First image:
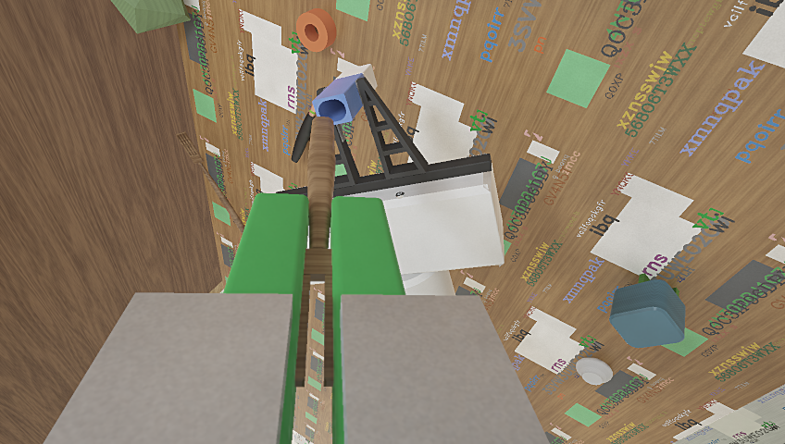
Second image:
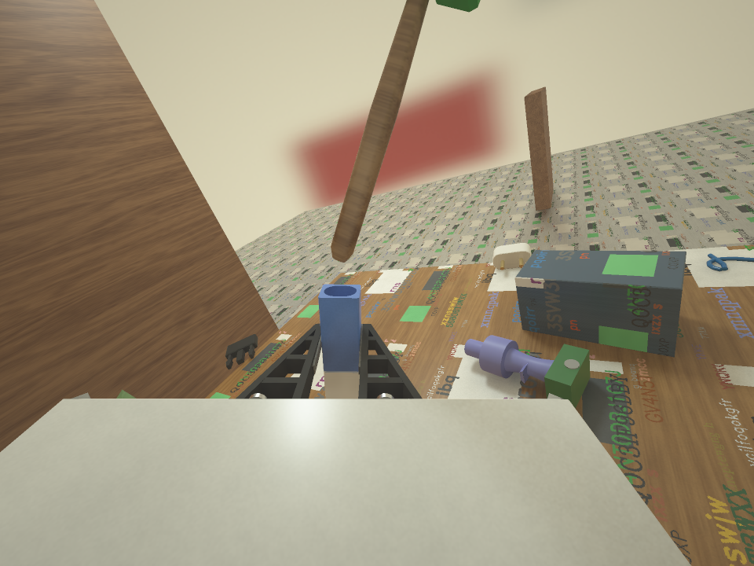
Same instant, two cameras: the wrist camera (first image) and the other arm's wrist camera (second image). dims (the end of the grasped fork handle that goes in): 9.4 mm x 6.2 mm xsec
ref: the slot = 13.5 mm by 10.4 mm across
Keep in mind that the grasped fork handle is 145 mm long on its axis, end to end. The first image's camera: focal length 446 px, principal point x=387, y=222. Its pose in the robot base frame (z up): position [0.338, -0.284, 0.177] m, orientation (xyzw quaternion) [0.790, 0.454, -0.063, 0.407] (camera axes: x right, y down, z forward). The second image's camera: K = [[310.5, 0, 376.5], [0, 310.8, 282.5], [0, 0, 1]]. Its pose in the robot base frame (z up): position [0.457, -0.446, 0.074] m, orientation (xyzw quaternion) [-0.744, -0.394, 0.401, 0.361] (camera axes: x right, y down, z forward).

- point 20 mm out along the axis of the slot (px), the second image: x=338, y=244
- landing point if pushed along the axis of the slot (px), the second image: x=340, y=290
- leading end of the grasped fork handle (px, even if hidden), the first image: x=323, y=121
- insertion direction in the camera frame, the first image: [0.19, -0.54, 0.82]
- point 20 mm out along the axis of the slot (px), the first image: x=318, y=126
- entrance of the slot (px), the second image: x=340, y=290

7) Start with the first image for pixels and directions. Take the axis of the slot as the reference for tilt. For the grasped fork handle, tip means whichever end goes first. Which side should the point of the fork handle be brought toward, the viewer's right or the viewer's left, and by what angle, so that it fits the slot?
The viewer's right, 18°

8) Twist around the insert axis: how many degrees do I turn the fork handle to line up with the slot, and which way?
21°, counterclockwise

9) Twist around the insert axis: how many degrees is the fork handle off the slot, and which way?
21°, clockwise
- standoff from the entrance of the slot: 13.8 mm

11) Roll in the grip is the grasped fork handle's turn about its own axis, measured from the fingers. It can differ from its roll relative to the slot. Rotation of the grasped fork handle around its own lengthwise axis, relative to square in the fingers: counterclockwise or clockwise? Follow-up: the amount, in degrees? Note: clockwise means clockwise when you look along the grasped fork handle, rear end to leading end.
0 degrees

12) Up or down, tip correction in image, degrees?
Up 4°
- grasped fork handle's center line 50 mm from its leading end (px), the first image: x=321, y=162
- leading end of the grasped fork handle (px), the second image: x=339, y=259
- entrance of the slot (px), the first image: x=332, y=110
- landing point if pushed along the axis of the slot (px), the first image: x=332, y=110

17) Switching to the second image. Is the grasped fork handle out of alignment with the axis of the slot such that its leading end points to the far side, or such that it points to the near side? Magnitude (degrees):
far side, 3 degrees
